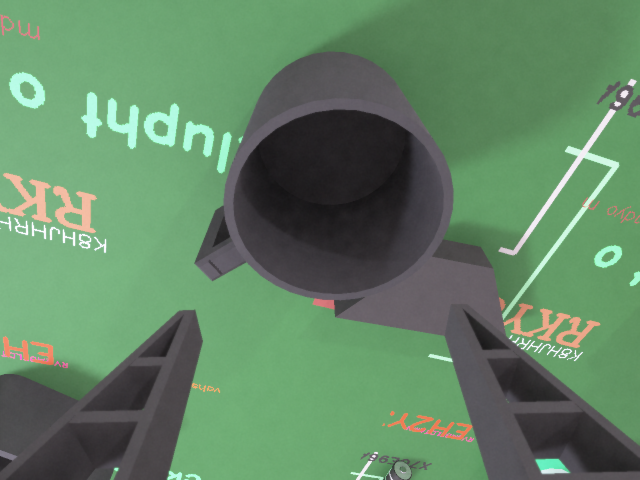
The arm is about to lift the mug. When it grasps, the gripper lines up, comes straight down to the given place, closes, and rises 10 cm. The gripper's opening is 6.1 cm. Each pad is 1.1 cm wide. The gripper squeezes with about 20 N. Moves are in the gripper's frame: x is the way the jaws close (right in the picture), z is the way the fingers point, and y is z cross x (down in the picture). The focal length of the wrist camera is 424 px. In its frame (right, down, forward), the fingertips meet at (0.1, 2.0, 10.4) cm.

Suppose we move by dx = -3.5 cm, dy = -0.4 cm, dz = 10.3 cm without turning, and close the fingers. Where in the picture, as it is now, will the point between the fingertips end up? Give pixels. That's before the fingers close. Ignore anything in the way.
(240, 152)

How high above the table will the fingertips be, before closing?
3.8 cm

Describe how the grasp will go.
It's held firmly, and lifts cleanly.

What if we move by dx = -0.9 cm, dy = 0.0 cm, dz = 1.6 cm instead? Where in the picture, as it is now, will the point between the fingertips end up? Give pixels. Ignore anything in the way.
(291, 283)

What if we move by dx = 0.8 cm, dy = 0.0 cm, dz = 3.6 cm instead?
(346, 241)

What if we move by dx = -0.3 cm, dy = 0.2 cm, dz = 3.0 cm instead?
(313, 260)

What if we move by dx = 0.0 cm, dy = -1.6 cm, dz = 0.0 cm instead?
(322, 271)

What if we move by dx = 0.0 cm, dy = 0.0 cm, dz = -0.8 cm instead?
(324, 347)

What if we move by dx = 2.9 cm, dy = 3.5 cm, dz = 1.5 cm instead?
(415, 367)

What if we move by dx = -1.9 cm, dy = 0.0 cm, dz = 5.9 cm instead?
(269, 207)
